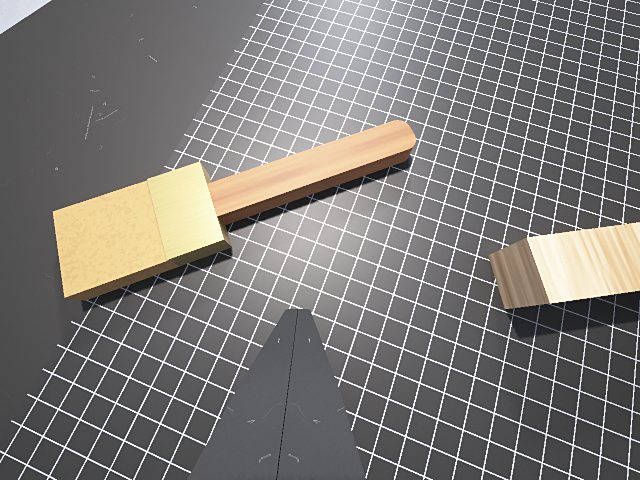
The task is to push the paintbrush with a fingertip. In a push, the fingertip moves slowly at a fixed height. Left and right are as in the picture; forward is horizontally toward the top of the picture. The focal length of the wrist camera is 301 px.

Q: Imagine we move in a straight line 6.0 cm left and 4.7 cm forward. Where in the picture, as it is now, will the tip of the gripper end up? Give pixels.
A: (177, 214)

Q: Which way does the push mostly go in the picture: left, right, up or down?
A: left

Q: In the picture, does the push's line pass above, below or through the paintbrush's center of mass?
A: Below it

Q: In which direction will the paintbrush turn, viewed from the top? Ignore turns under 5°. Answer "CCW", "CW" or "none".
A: CW

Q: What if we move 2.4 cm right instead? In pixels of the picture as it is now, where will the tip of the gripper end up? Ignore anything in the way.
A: (352, 314)

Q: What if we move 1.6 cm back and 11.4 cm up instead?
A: (157, 471)

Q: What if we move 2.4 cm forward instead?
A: (299, 261)
